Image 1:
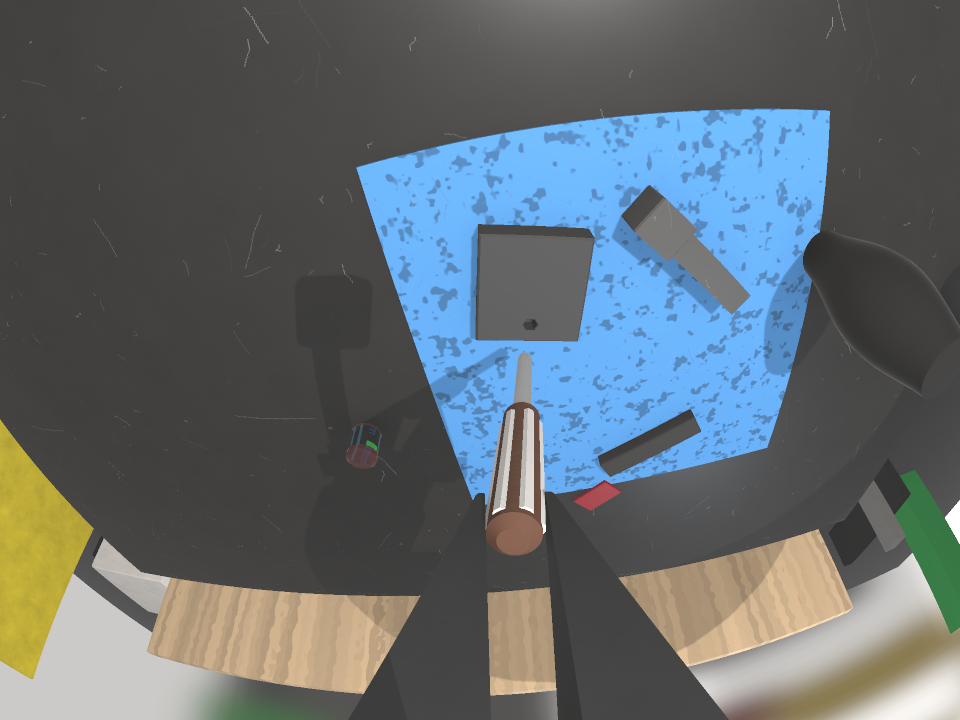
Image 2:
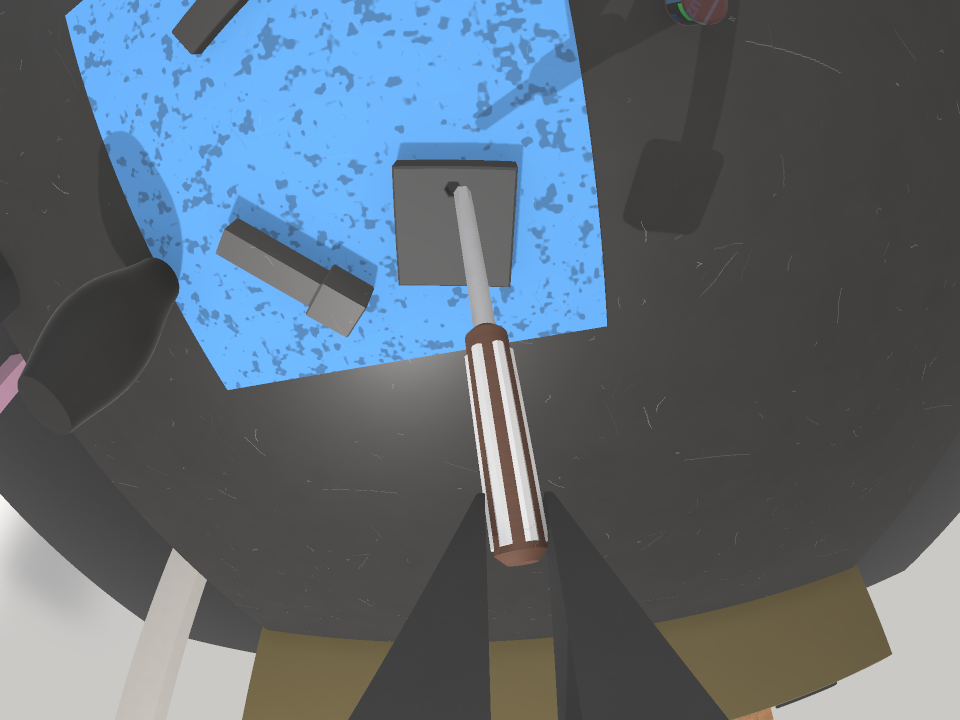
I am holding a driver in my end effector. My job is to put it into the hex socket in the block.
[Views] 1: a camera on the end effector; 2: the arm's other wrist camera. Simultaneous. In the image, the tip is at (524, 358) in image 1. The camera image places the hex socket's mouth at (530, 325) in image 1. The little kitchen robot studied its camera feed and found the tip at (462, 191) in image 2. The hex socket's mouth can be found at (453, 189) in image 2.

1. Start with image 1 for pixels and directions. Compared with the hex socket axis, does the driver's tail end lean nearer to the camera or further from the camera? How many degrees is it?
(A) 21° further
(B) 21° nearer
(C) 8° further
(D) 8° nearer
B
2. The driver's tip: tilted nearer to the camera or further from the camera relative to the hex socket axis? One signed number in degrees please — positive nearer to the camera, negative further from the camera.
-21
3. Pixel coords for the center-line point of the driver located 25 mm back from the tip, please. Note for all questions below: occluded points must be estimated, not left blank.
(524, 372)
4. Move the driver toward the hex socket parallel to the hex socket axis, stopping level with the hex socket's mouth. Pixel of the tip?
(520, 333)
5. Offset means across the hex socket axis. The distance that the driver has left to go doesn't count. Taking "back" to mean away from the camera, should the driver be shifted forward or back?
forward
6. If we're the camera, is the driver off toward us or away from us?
away from us
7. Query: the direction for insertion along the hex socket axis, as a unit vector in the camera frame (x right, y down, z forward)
[-0.02, -0.60, 0.80]
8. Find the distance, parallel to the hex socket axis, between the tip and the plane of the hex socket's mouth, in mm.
25.0 mm
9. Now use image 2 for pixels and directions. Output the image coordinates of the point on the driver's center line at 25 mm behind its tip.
(467, 226)
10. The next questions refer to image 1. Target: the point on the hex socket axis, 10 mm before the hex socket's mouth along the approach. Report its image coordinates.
(532, 334)
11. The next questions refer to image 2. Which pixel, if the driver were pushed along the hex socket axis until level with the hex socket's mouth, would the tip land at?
(463, 178)
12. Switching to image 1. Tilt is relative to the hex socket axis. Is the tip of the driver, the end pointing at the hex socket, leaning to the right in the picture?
Yes
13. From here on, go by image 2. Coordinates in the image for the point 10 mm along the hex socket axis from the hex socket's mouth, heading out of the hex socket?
(452, 194)
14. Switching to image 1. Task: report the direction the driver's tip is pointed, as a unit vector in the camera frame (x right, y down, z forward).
[0.10, -0.29, 0.95]
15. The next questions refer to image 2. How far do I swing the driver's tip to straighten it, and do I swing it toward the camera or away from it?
19°, away from the camera
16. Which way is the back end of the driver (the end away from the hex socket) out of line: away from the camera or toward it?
Away from the camera
